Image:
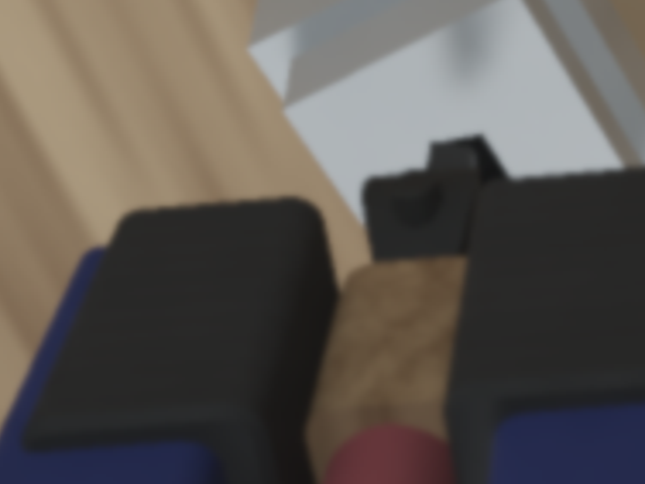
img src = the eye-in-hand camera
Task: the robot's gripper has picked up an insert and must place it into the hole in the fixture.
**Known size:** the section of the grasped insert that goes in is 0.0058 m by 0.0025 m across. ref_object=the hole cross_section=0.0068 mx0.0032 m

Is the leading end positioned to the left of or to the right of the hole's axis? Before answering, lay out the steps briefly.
Leading end at [458, 176], hole at [478, 172]
Gap along the axis ≈ 4.9 mm
Pushed straight in, it lands at [457, 137]
Its miss has a component of 19.3 px to the left
Scale that way ≈ 15.74 px/mm
Offset = 19.3 / 15.74 = 1.2 mm
Final answer: left

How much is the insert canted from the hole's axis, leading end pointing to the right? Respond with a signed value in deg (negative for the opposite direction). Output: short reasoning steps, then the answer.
Leading end at [458, 176]
20 mm back along its center line: [420, 389]
If it were straight, that would be at [463, 374]
The difference has a component of 42.8 px to the left
At about 19.51 px/mm, that's 42.8 / 19.51 = 2.2 mm
Its rear end leans asin(2.2 / 20) = 6° that way, so its leading end points to the right
Final answer: 6

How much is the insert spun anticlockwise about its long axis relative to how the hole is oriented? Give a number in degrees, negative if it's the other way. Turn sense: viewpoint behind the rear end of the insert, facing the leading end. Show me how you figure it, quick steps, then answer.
Across its leading end, its midline runs from [438, 178] to [478, 175]
Matched to the hole, that would run from [440, 184] to [476, 169]
So it's rolled about 21° clockwise
Final answer: -21

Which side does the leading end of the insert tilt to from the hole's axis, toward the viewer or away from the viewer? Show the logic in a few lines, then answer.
If it were straight, the insert would be seen about 31° from end-on
It's seen about 34° from end-on
Its rear end leans 34 - 31 = 3° away from the viewer, so its leading end points toward the viewer
Final answer: toward

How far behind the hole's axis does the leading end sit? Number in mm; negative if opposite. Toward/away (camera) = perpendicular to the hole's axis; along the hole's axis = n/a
-2.6

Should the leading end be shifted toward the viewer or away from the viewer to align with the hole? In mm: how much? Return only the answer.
away, 2.6 mm

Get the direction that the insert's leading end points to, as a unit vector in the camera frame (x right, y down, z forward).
[-0.01, -0.45, 0.89]
